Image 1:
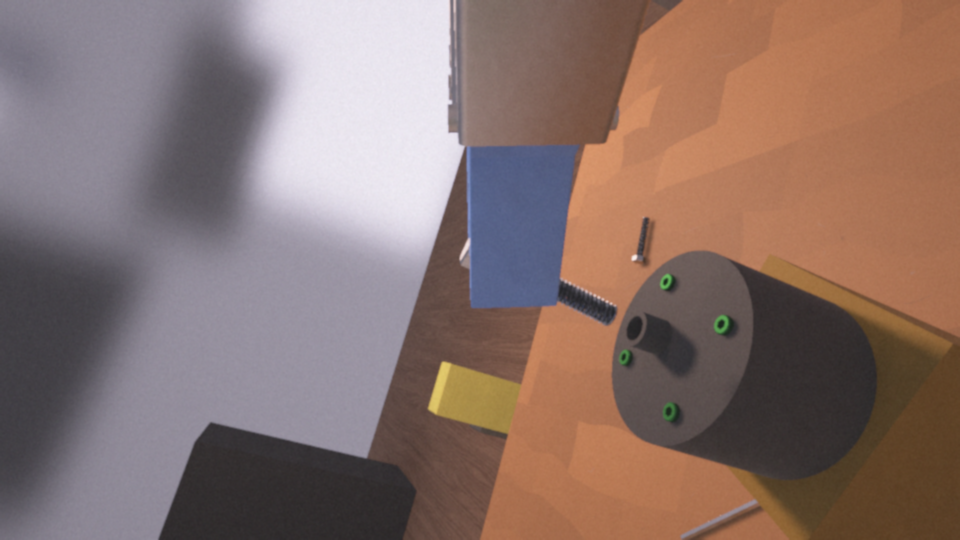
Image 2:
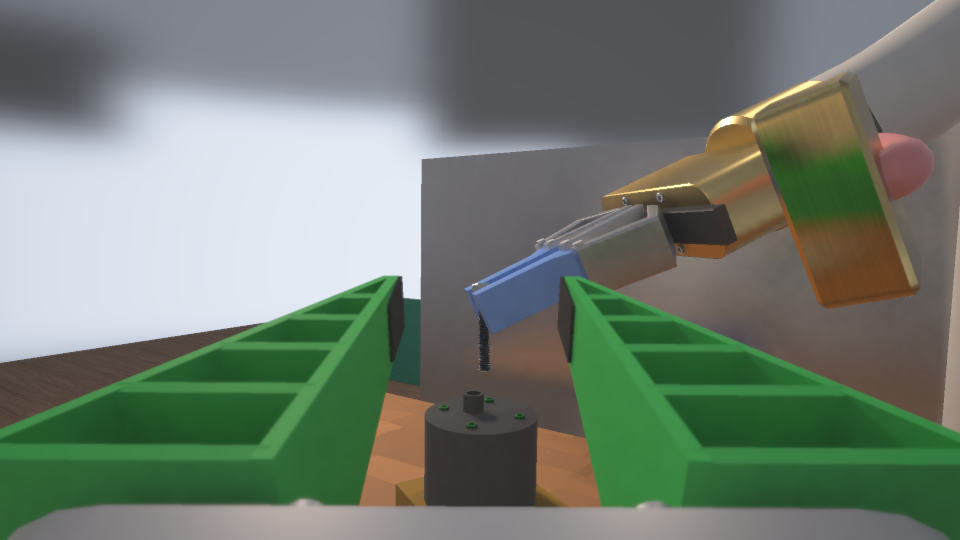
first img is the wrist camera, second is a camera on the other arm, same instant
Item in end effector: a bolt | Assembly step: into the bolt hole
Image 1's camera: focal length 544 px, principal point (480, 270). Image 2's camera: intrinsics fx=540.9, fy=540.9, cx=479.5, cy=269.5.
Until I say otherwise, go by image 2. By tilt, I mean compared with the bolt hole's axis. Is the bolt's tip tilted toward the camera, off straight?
Yes.
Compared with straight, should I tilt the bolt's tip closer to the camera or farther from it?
Farther from the camera.
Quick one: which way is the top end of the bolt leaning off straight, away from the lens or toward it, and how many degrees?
Away from the lens, 11°
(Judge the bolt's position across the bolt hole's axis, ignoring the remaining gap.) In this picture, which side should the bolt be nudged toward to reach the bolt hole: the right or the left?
It should be nudged toward the left.
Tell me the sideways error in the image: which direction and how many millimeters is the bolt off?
Right, 5.1 mm
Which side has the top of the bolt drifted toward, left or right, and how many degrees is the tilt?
Left, 2°
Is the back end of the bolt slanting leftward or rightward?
It slants leftward.
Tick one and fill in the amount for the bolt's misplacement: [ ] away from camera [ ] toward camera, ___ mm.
Toward camera, 3.6 mm
